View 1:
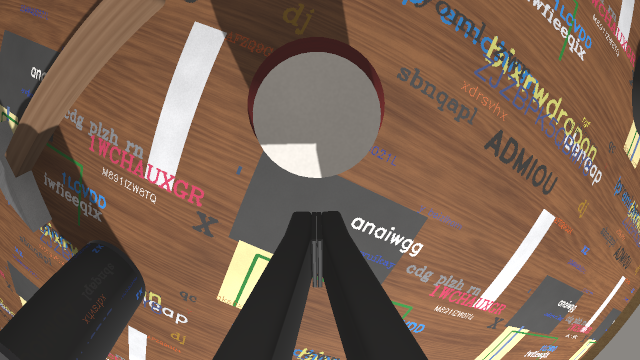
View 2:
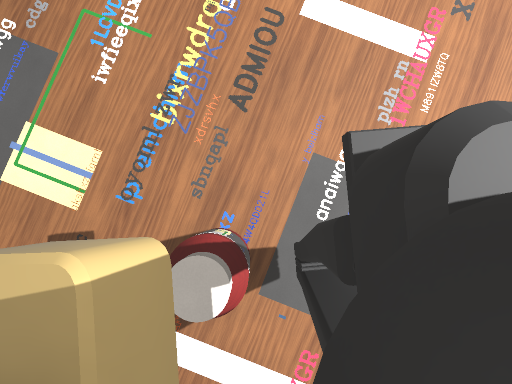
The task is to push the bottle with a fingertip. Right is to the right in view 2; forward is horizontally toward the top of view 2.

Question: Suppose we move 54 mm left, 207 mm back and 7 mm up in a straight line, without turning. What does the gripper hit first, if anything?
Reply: Nothing
